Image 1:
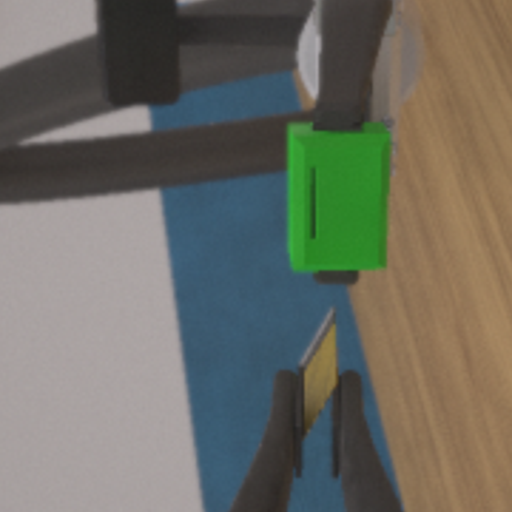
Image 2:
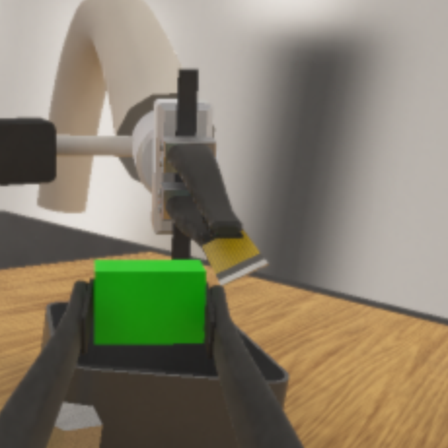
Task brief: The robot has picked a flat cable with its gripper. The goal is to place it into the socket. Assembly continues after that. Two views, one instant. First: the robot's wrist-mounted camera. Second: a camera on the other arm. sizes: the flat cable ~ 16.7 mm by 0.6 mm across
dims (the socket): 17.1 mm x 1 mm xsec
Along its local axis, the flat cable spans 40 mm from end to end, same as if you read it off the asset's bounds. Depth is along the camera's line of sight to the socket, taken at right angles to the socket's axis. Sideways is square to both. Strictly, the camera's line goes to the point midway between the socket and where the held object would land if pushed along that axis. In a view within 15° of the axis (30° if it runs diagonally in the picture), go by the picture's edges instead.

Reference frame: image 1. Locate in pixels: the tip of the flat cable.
(317, 334)
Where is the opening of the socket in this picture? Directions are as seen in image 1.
(314, 203)
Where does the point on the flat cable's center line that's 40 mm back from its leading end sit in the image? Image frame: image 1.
(316, 415)
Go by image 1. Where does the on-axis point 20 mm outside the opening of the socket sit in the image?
(322, 230)
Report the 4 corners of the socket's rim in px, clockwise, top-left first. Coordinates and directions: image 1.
(312, 167), (316, 167), (316, 239), (311, 239)
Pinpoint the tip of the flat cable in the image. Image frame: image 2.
(244, 275)
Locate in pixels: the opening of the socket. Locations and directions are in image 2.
(143, 272)
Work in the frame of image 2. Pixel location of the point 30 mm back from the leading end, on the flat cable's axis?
(227, 245)
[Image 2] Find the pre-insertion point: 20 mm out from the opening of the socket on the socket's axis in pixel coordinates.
(139, 257)
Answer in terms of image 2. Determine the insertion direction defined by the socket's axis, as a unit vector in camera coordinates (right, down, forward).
[0.05, 0.20, -0.98]
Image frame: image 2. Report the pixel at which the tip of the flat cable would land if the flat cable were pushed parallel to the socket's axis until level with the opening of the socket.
(244, 275)
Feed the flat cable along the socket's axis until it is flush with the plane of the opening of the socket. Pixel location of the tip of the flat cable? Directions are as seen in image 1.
(317, 333)
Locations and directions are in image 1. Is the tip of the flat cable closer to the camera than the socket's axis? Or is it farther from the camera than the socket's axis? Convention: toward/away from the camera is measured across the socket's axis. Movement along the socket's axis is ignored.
Farther
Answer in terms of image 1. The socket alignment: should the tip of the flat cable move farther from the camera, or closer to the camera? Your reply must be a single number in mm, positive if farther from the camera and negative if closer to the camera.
-31.8
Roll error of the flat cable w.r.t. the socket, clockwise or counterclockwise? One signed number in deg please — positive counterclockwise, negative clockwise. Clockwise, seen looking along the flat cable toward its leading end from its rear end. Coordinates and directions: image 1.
-28
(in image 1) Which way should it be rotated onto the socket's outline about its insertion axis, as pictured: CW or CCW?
CCW
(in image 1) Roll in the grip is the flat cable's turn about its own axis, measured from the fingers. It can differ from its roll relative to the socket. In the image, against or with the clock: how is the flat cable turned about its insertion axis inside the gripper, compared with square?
with the clock
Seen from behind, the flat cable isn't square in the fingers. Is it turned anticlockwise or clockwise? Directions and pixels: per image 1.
clockwise
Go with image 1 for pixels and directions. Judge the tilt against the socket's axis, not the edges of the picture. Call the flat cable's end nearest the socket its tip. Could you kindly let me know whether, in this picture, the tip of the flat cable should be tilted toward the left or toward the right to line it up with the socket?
The tip should be tilted toward the left.
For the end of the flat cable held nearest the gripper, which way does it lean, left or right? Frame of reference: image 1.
left
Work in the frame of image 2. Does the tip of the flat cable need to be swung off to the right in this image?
Yes.
